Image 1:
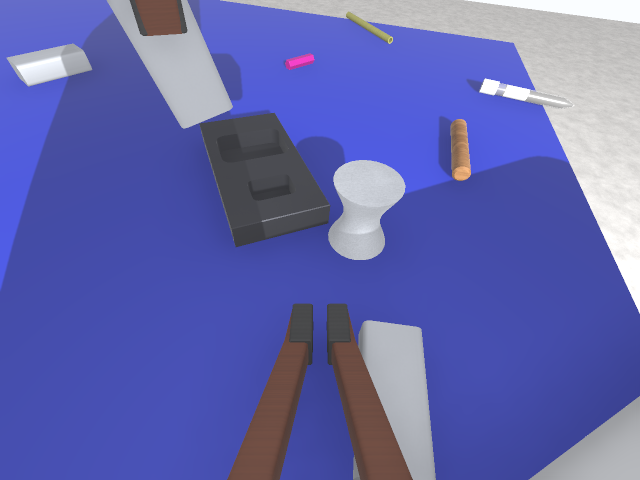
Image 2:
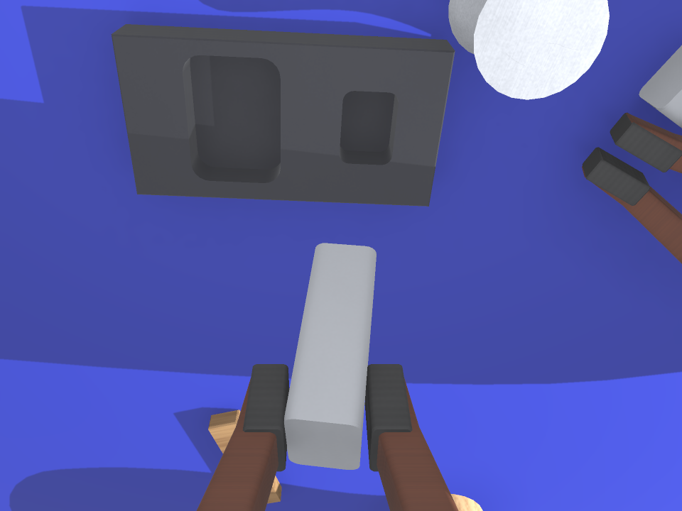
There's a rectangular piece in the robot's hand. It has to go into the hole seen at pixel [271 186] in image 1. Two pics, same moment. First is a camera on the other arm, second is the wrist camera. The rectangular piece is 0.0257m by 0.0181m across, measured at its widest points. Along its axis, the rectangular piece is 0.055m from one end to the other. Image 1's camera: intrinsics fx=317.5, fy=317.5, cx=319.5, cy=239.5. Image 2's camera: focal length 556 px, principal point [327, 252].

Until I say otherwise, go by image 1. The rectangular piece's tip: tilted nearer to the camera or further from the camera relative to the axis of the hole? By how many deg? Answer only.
4° nearer

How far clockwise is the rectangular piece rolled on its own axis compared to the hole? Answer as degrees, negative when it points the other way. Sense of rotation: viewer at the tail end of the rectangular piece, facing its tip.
-3

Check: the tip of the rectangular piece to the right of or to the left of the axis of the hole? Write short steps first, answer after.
Tip at [205, 111], hole at [271, 186]
Gap along the axis ≈ 48.0 mm
Pushed straight in, it lands at [222, 188]
Its miss has a component of 48.9 px to the left
Scale that way ≈ 1.7 px/mm
Offset = 48.9 / 1.7 = 28.8 mm
Answer: Left

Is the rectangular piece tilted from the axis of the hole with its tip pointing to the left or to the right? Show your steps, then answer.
Tip at [205, 111]
30 mm back along its center line: [170, 43]
If it were straight, that would be at [189, 41]
The difference has a component of 19.8 px to the left
At about 2.59 px/mm, that's 19.8 / 2.59 = 7.6 mm
Its tail end leans asin(7.6 / 30) = 15° that way, so its tip points to the right
Answer: Right
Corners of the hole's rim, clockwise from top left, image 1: [246, 181], [287, 173], [297, 192], [254, 201]
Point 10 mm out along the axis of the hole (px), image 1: [270, 173]
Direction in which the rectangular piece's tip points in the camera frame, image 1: [0.21, 0.64, 0.74]
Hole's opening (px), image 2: [368, 129]
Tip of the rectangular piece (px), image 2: [345, 273]
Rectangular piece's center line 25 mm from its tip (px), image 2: [336, 342]
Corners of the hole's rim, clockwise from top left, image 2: [343, 90], [399, 93], [391, 165], [338, 163]
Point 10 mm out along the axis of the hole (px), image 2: [369, 140]
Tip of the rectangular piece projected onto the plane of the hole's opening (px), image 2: [342, 199]
